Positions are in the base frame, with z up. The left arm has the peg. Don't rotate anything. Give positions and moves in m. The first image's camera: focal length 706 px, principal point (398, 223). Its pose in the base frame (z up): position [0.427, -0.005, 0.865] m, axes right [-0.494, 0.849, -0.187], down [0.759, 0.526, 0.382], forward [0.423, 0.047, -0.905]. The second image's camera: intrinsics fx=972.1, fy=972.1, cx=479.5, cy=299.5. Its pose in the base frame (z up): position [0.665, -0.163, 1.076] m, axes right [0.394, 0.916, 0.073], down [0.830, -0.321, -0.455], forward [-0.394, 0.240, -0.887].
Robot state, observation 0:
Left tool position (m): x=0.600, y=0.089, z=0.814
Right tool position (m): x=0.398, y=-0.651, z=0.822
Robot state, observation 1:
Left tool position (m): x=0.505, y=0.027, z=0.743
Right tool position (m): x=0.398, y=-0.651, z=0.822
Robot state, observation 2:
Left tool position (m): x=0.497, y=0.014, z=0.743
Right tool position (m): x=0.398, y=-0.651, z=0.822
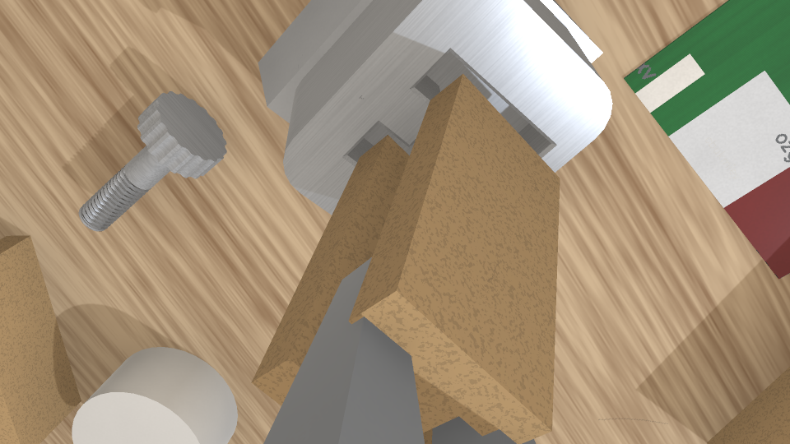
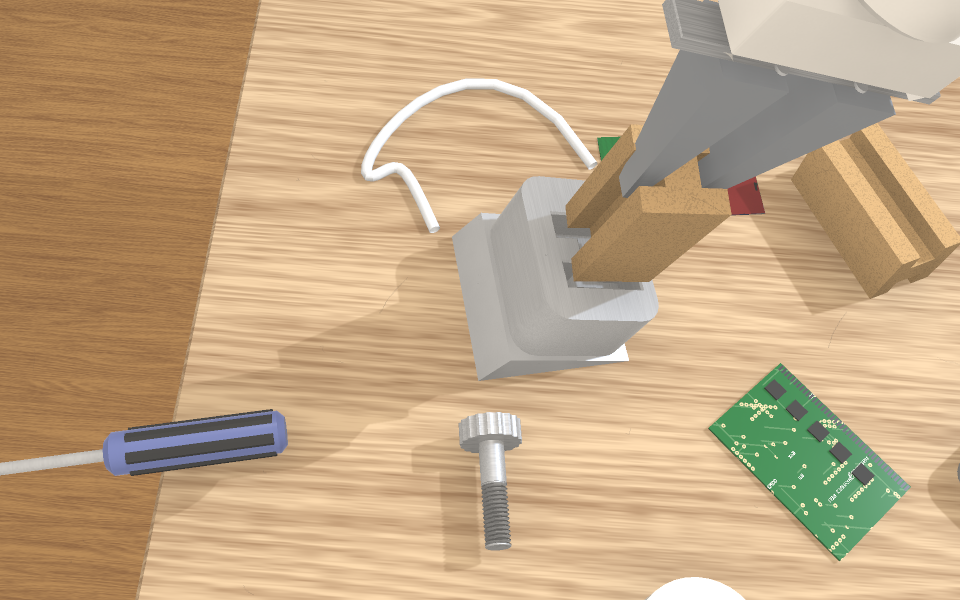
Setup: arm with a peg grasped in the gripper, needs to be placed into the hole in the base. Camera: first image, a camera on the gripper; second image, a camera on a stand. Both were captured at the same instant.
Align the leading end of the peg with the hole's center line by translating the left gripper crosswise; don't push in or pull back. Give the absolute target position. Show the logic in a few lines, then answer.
Now at x=0.497, y=0.014, z=0.743
Move by x=0.000, y=-0.002, z=0.001
x: 0.497 + 0.000 = 0.497
y: 0.014 - 0.002 = 0.012
z: 0.743 + 0.001 = 0.744
So: x=0.497, y=0.012, z=0.744
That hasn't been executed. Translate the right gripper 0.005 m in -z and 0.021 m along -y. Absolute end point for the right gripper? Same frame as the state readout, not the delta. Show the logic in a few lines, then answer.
Now at x=0.398, y=-0.651, z=0.822
Move by x=0.000, y=-0.021, z=-0.005
x: 0.398 + 0.000 = 0.398
y: -0.651 - 0.021 = -0.672
z: 0.822 - 0.005 = 0.817
So: x=0.398, y=-0.672, z=0.817
